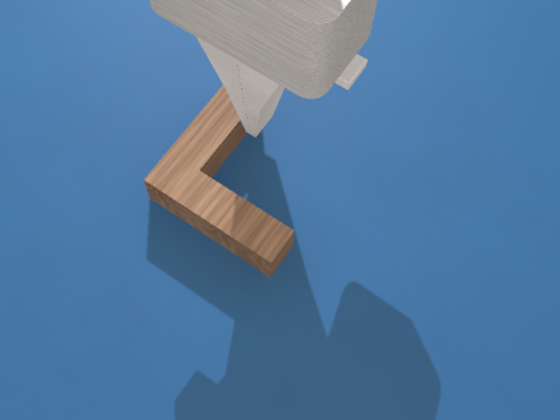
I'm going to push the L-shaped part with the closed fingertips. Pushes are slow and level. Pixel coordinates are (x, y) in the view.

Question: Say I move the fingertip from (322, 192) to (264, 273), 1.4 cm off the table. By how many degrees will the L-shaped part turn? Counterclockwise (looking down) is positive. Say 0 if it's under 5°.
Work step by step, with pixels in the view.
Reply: In the view, it goes mostly down.
The center of mass is at (217, 178).
The push's line passes right of the center of mass.
Pushing down, right of the center of mass, turns it clockwise.
Answer: -28
